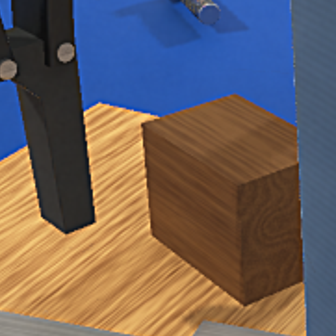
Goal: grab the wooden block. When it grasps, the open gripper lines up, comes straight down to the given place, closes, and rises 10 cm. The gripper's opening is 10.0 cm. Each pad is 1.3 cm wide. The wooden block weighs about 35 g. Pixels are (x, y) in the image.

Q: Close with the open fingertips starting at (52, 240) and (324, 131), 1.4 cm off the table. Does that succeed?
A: Yes
